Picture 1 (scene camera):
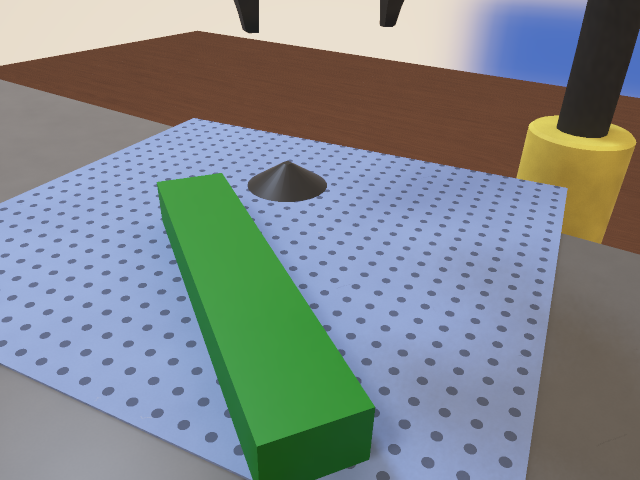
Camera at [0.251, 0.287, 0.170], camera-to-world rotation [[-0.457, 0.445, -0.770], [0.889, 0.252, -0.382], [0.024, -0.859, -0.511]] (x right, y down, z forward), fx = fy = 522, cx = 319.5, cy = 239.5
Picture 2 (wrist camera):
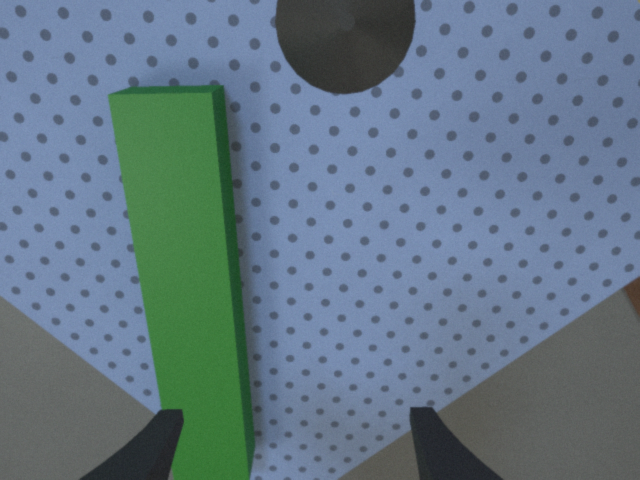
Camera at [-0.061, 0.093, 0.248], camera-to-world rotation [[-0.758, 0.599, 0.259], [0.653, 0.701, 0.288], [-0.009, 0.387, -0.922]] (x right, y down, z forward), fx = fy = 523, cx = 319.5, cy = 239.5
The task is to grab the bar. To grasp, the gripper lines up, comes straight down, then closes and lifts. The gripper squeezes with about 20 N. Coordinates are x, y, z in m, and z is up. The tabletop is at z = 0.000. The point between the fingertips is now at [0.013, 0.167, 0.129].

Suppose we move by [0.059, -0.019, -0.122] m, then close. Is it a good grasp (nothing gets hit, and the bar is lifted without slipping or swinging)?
Yes
